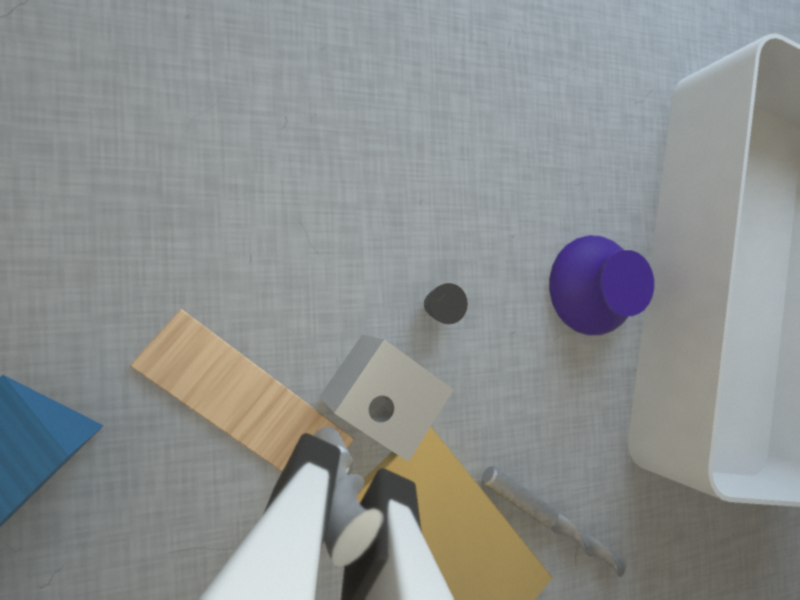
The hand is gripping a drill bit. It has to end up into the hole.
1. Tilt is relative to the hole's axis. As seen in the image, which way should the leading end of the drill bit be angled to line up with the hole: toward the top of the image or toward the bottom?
top
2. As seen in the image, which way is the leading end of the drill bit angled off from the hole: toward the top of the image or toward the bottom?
bottom
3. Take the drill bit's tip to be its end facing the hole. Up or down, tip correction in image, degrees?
Up 7°
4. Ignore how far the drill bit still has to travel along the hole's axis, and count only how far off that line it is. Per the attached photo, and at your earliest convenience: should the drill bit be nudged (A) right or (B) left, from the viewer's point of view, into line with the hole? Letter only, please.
A
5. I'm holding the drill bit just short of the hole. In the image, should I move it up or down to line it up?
up
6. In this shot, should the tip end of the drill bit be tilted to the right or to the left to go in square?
It should be tilted to the left.
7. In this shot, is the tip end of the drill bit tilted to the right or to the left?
It's tilted to the right.
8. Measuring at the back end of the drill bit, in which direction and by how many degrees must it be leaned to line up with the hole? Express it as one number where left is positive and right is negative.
-7°
